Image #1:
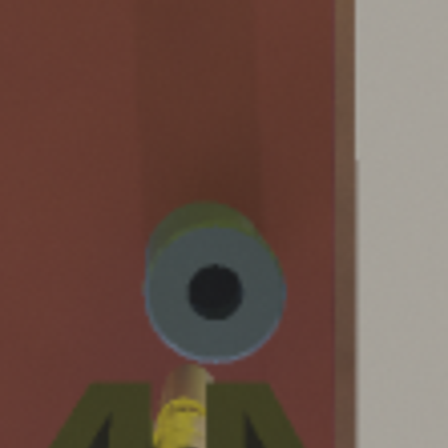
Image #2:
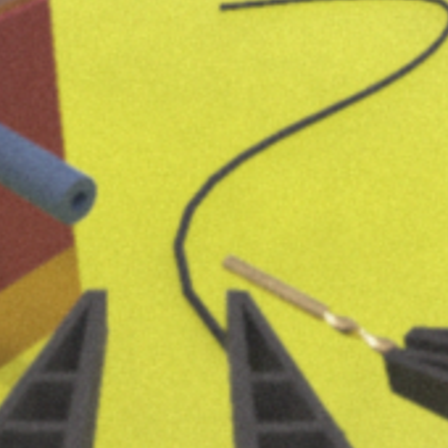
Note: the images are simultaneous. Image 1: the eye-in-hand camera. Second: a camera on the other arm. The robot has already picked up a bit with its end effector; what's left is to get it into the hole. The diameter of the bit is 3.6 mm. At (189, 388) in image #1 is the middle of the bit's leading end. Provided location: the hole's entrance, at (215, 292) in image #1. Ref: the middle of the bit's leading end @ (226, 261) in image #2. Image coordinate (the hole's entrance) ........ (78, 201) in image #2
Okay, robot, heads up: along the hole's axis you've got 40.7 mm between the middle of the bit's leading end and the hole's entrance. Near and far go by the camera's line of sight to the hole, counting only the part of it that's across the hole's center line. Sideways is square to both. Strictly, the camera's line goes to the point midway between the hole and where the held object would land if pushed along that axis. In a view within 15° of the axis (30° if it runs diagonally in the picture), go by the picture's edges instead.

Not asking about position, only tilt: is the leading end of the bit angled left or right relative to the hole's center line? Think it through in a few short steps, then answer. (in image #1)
Leading end at (189, 388)
30 mm back along its center line: (182, 438)
If it were straight, that would be at (195, 438)
The difference has a component of 13.2 px left
At about 16.54 px/mm, that's 13.2 / 16.54 = 0.8 mm
Its tail end leans asin(0.8 / 30) = 2° that way, so its leading end points right
Answer: right
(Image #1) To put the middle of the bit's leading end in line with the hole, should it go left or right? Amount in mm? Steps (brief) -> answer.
Leading end at (189, 388), hole at (215, 292)
Gap along the axis ≈ 40.7 mm
Pushed straight in, it lands at (182, 341)
Its miss has a component of 32.3 px left
Scale that way ≈ 11.93 px/mm
Offset = 32.3 / 11.93 = 2.7 mm
Answer: 2.7 mm right
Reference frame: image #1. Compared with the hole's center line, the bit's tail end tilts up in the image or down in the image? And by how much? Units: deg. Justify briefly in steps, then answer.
Leading end at (189, 388)
30 mm back along its center line: (182, 438)
If it were straight, that would be at (195, 438)
The difference has a component of 0.3 px down in the image
At about 16.45 px/mm, that's 0.3 / 16.45 = 0.0 mm
Its tail end leans asin(0.0 / 30) = 0° that way
Answer: 0°
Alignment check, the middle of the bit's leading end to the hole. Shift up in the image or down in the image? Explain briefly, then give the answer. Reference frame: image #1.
Leading end at (189, 388), hole at (215, 292)
Gap along the axis ≈ 40.7 mm
Pushed straight in, it lands at (182, 341)
Its miss has a component of 48.2 px down in the image
Scale that way ≈ 11.85 px/mm
Offset = 48.2 / 11.85 = 4.1 mm
Answer: up
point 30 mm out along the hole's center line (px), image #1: (224, 320)
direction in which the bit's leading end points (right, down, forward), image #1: [0.00, 0.03, 1.00]
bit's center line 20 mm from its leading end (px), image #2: (308, 305)
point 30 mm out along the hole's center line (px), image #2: (177, 260)
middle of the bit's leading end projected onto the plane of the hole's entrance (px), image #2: (86, 180)
